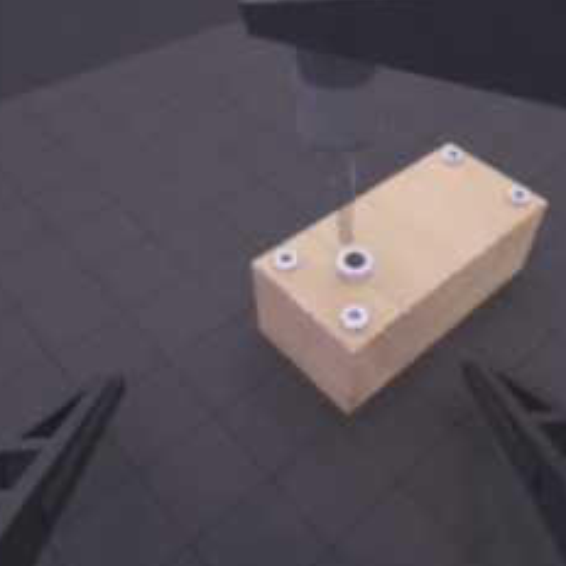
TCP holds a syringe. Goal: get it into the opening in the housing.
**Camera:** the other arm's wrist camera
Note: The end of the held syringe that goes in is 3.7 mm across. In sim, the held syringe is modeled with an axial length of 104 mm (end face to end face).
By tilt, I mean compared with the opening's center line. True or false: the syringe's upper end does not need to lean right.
false
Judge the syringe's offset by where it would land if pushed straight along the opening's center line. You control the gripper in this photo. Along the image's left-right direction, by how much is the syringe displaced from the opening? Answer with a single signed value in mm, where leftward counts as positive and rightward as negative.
+1.9 mm
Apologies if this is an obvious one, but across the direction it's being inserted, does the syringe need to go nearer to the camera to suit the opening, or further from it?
further
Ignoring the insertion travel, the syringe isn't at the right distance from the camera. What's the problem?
It's too close to the camera.
